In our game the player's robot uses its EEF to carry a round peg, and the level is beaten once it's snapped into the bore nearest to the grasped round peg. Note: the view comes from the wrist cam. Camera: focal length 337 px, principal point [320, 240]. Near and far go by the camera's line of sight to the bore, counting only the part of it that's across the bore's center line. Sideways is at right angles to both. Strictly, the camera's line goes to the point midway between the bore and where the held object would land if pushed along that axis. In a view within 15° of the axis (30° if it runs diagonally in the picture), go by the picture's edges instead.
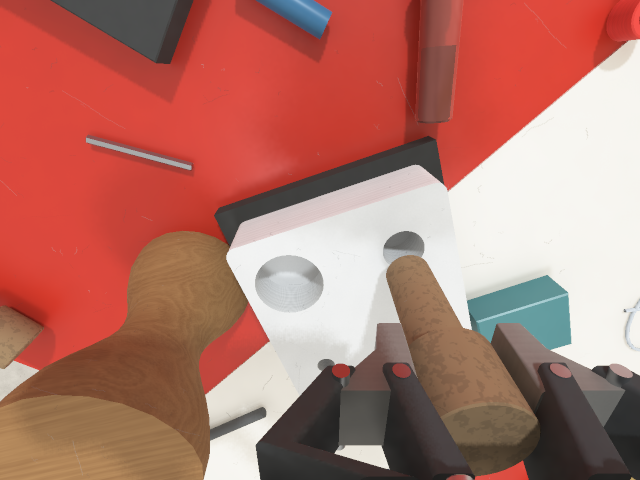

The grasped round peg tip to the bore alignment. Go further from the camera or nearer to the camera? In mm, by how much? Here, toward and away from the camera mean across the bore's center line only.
Nearer, 5.5 mm

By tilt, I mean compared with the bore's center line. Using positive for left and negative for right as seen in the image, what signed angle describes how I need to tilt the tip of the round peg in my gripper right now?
2°

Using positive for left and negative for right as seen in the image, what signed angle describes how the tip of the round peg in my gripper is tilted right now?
-2°

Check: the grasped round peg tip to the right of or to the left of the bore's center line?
Left

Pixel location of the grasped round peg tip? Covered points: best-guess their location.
[406, 271]

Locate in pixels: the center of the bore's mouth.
[403, 250]

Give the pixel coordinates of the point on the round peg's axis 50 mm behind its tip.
[442, 354]

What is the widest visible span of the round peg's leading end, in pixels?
36 px

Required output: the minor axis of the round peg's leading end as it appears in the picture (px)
29 px

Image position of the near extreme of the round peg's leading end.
[399, 258]

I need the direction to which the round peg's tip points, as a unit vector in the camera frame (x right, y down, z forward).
[0.00, -0.45, 0.89]

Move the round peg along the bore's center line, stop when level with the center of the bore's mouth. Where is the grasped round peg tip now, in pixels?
[401, 261]
